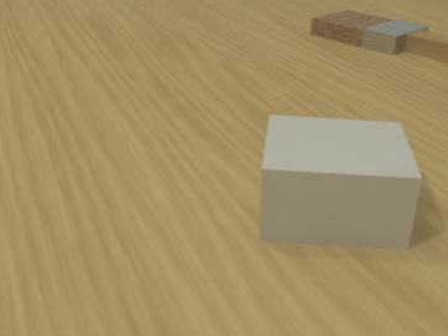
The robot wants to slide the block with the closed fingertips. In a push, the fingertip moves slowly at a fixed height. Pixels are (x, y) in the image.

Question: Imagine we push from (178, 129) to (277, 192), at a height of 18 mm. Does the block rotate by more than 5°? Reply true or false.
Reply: true
